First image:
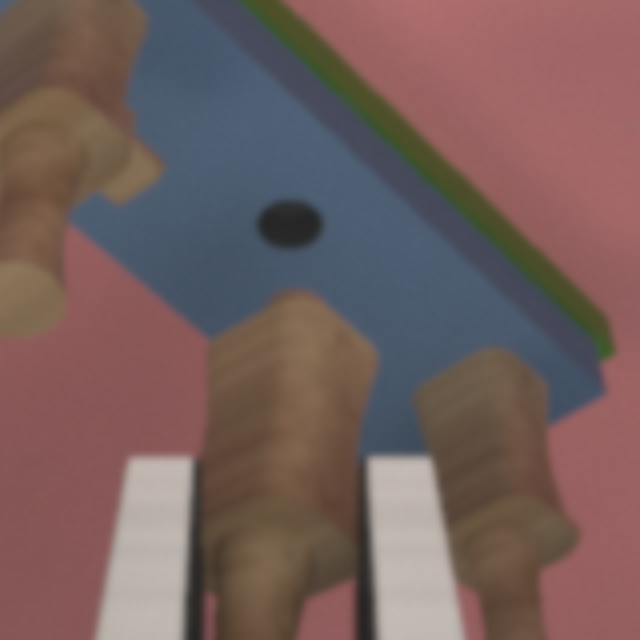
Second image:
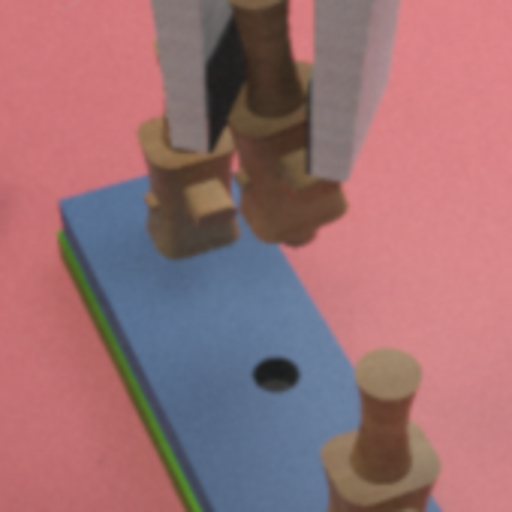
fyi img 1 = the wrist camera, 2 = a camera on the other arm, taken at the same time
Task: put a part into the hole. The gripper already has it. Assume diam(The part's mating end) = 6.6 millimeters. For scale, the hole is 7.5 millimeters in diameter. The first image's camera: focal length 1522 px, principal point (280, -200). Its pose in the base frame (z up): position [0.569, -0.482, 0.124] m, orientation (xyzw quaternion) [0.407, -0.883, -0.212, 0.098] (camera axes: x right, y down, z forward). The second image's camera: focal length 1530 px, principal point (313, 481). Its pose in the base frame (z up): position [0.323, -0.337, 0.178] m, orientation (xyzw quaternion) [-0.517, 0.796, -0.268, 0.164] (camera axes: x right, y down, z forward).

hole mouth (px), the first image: (290, 225)
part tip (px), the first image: (297, 311)
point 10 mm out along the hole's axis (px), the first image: (290, 288)
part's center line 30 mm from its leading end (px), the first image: (260, 592)
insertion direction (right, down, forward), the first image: [0.00, -0.45, 0.89]
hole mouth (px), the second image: (276, 374)
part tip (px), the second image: (297, 233)
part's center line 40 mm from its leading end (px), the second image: (263, 20)
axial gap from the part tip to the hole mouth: 22.9 mm
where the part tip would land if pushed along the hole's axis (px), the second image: (296, 332)
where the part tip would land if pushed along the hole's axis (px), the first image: (295, 159)
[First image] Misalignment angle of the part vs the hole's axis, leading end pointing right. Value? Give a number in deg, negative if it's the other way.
7
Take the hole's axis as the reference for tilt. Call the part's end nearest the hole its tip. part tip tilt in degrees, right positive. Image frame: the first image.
7
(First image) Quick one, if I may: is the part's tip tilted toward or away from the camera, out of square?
Toward
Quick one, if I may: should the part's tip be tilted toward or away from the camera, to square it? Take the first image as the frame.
Away
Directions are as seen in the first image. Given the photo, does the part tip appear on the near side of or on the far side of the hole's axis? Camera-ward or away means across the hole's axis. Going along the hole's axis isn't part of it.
near side
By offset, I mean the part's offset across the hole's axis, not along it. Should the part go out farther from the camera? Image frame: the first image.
Yes
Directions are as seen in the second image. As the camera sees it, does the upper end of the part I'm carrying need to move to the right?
Yes
